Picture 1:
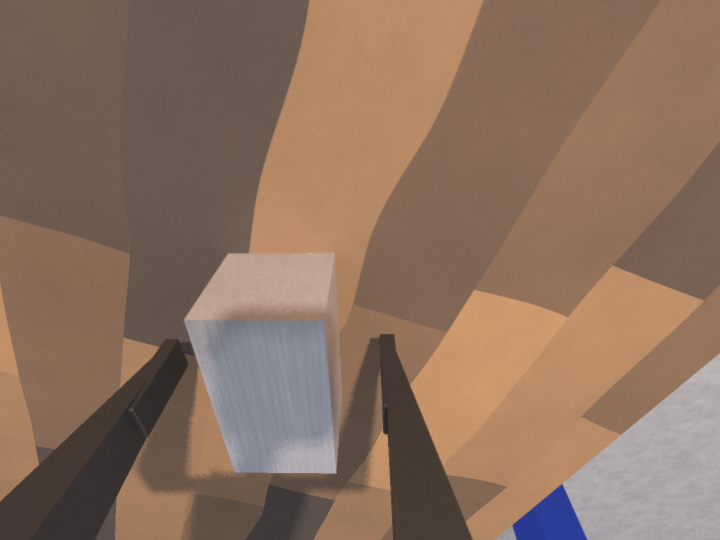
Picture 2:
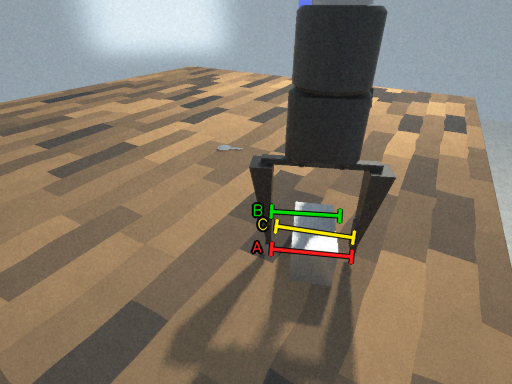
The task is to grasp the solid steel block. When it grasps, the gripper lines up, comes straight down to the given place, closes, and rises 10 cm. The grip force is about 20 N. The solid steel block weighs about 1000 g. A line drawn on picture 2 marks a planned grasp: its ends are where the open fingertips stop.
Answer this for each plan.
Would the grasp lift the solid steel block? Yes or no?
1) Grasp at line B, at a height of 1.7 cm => No
